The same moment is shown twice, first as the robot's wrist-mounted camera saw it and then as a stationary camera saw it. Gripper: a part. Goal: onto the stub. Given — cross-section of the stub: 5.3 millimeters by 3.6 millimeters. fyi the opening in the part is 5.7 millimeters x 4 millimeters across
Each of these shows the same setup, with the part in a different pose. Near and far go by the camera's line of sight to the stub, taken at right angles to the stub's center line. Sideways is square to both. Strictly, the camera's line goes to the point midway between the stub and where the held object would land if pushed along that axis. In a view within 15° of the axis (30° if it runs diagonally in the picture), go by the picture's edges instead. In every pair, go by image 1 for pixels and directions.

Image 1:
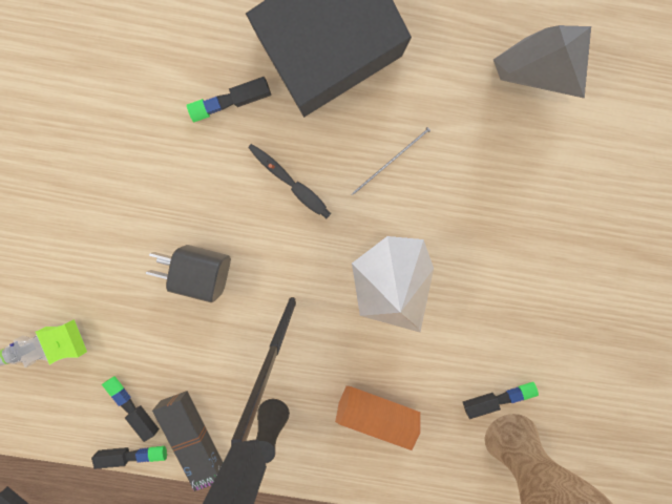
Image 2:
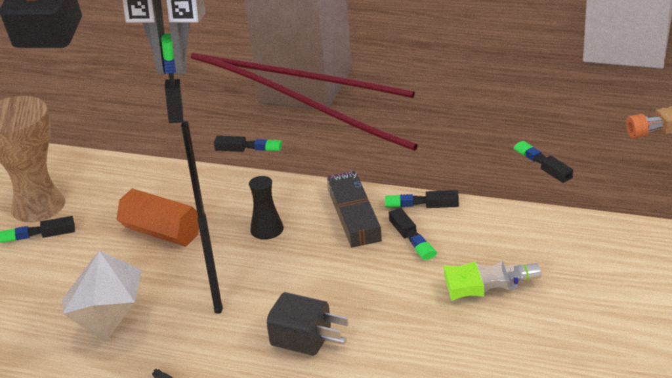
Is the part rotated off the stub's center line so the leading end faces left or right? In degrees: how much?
3.6° right
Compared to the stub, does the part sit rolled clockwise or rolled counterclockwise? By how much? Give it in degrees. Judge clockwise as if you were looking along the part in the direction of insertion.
13.6° counterclockwise
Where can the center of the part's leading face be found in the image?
(249, 455)

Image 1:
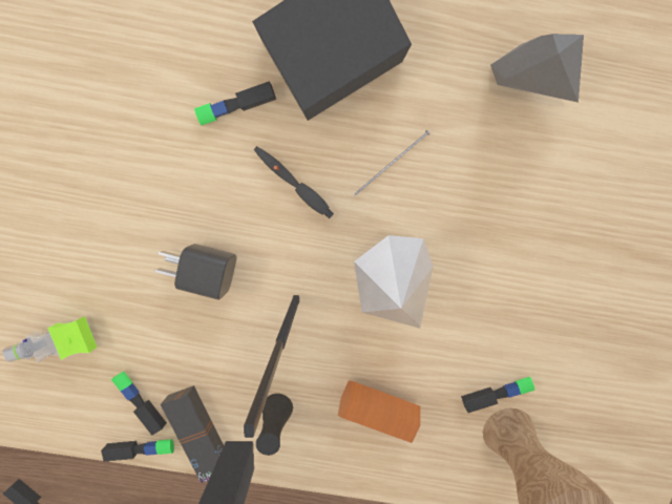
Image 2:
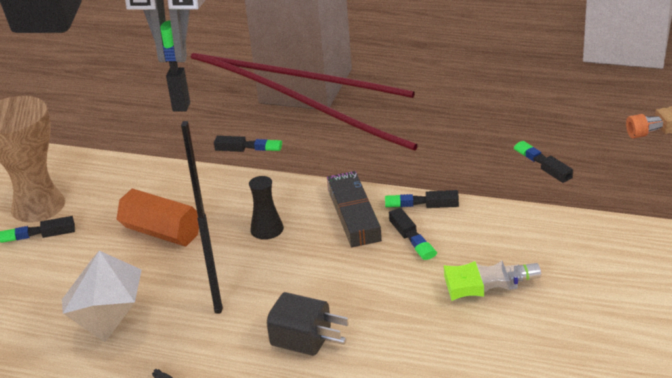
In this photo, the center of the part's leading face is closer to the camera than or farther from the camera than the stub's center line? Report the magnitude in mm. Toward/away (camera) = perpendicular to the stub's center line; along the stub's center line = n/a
0.0 mm
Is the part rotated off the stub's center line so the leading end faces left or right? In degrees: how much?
0.0°
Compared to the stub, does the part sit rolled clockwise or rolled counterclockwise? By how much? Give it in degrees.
0.0°
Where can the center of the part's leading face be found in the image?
(240, 455)

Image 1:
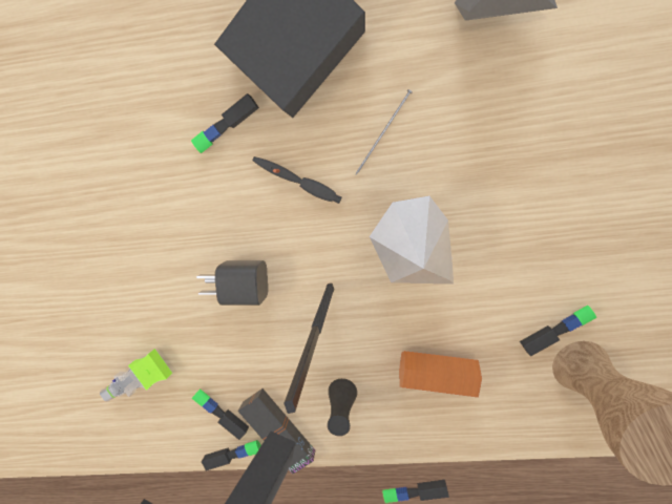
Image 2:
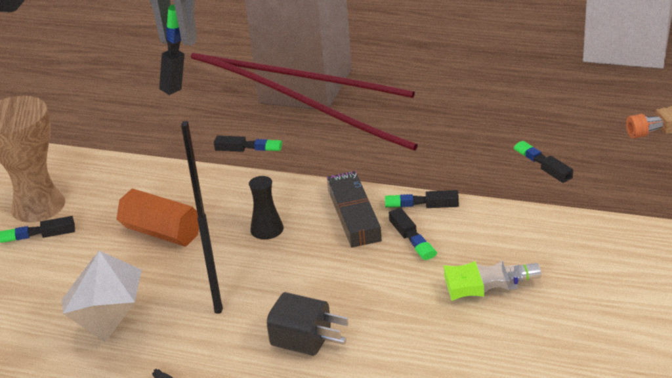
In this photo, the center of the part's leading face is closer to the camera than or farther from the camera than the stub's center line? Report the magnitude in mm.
4.7 mm closer
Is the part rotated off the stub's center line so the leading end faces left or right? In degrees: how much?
10.2° right
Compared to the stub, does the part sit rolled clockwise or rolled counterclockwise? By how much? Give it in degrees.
30.5° clockwise
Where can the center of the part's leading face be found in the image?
(280, 448)

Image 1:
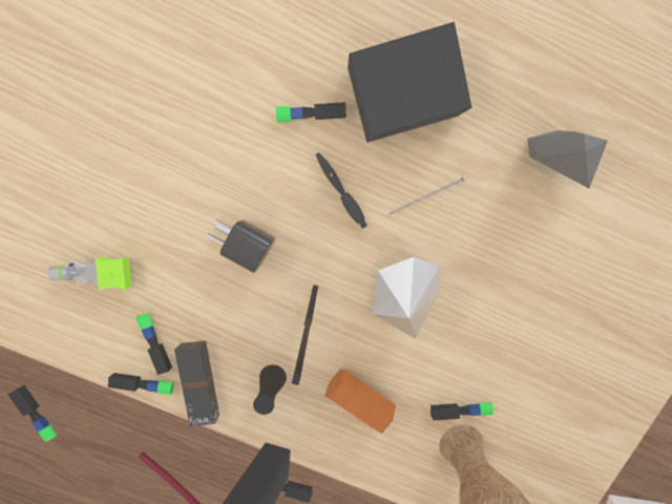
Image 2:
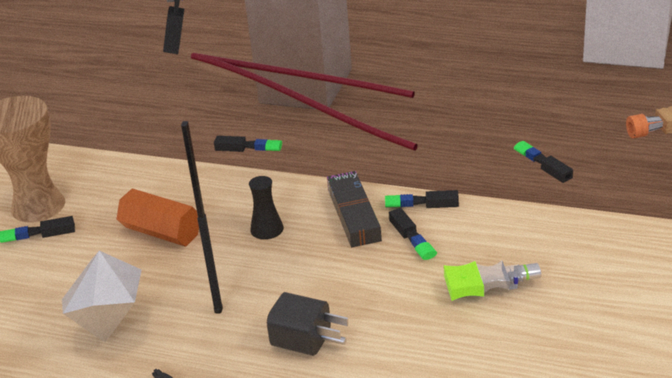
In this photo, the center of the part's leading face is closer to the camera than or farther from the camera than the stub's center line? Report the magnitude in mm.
2.0 mm closer
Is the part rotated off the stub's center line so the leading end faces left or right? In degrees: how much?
15.3° right
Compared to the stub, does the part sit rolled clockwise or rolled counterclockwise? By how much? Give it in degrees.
9.2° counterclockwise
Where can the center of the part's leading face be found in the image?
(276, 459)

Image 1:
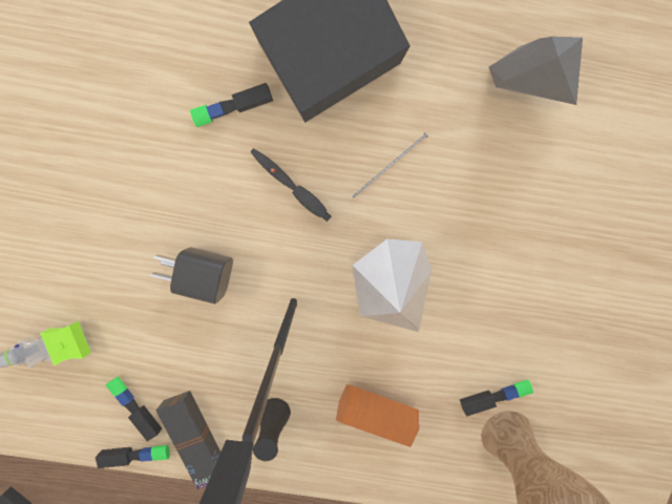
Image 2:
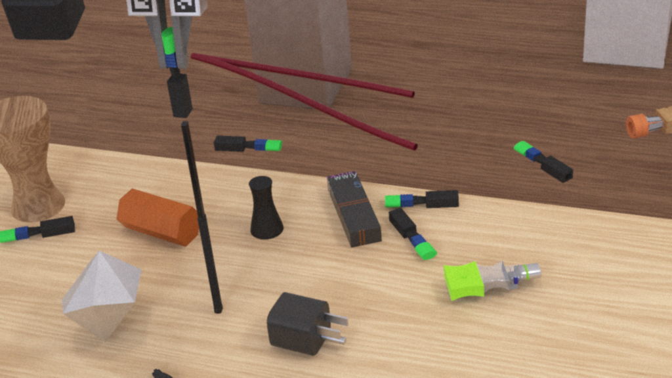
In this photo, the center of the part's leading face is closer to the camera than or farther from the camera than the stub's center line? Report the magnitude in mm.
1.4 mm closer
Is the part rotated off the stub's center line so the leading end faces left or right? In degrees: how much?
0.0°
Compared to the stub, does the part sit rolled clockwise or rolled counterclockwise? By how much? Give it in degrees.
8.1° clockwise
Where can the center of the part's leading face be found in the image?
(238, 455)
